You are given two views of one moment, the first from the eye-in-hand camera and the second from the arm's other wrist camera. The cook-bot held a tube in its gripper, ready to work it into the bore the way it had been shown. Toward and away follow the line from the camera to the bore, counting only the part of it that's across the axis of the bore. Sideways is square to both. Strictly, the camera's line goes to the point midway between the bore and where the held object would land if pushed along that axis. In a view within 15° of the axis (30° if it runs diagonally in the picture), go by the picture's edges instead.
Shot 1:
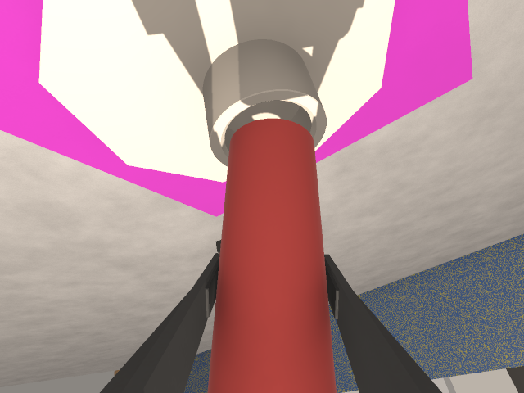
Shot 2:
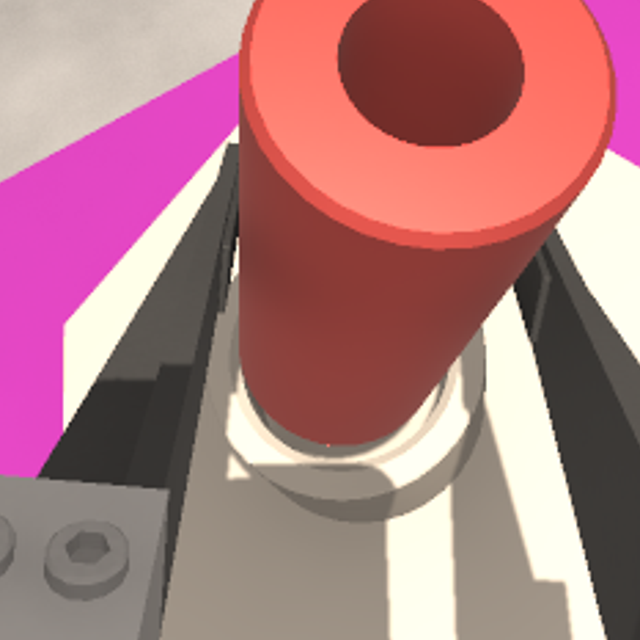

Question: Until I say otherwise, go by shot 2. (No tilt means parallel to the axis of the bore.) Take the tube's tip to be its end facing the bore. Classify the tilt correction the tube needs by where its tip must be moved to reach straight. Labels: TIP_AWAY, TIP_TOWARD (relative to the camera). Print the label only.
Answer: TIP_TOWARD
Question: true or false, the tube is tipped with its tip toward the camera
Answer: false
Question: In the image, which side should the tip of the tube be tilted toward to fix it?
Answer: Right
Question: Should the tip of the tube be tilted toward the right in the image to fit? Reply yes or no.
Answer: yes
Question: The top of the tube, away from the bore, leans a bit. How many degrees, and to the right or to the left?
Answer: 10.7° to the right
